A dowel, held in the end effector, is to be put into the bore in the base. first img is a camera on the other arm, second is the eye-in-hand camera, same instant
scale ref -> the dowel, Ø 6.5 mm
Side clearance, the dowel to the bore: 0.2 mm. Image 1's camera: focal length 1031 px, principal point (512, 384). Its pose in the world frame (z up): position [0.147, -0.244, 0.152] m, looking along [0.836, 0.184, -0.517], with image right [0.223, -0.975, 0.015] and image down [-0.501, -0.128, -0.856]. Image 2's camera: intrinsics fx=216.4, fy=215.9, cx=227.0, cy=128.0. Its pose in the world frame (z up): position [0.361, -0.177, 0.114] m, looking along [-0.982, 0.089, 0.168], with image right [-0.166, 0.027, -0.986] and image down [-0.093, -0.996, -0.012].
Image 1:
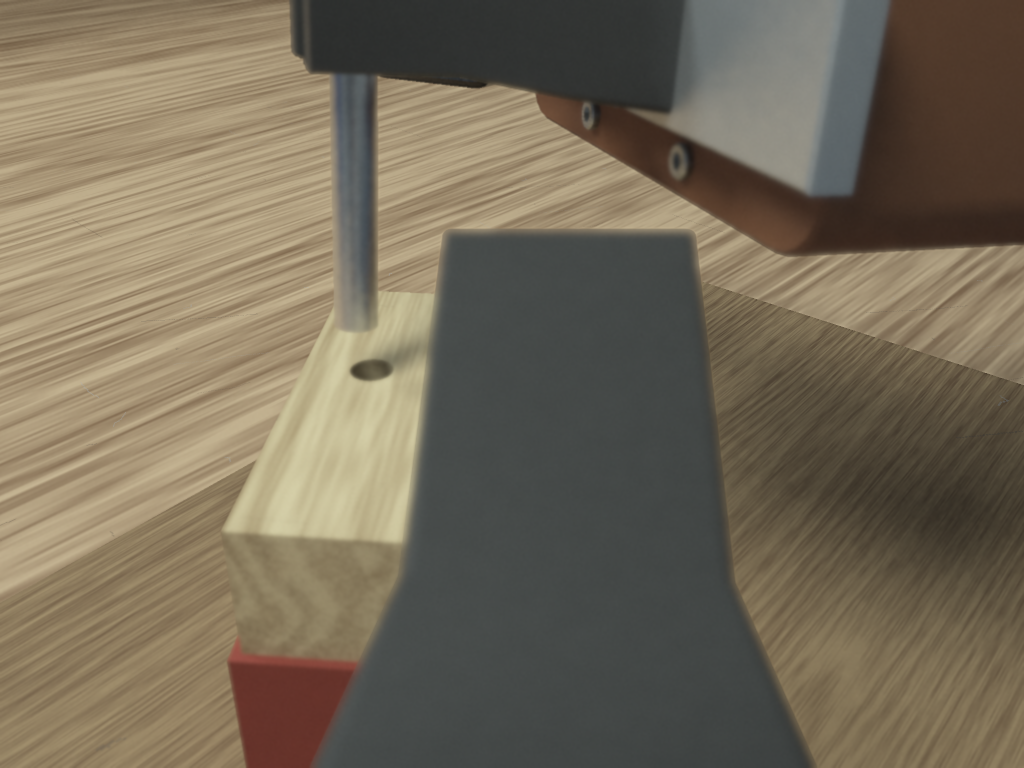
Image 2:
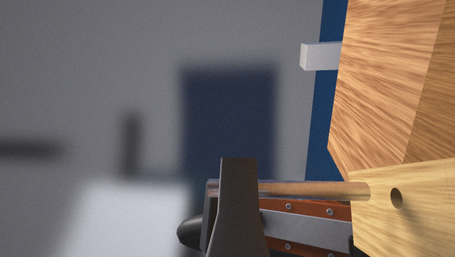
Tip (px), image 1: (356, 324)
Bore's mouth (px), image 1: (371, 370)
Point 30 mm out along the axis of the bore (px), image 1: (360, 187)
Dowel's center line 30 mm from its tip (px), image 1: (354, 124)
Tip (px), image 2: (365, 191)
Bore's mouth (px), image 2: (396, 198)
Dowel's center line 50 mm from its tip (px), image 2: (222, 188)
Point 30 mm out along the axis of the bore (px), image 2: (302, 192)
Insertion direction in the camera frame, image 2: [0.99, 0.01, -0.17]
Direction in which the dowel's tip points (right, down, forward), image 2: [1.00, 0.01, -0.05]
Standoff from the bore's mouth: 8.8 mm
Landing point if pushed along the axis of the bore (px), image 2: (393, 193)
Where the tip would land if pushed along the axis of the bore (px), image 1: (359, 374)
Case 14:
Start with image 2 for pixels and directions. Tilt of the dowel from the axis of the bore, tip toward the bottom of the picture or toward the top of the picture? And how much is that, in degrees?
Up, 2°
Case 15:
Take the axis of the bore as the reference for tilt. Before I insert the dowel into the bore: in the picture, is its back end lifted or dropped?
Dropped
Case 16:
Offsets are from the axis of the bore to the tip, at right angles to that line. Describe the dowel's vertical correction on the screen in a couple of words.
Move it down
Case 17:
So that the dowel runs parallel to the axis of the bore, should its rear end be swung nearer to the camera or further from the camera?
Further
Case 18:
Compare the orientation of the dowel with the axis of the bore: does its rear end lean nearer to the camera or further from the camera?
Nearer
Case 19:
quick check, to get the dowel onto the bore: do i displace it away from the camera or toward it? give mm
toward the camera, 1.4 mm
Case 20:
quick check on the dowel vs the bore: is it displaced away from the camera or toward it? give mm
away from the camera, 1.4 mm
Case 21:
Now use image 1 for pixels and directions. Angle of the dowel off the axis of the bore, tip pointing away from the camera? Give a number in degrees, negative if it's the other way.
-6
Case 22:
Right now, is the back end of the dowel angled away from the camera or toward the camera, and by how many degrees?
Away from the camera, 6 degrees
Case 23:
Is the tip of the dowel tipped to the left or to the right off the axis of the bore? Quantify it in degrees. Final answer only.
Left, 3°
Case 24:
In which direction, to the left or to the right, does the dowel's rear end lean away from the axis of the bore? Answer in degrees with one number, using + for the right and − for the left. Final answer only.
3
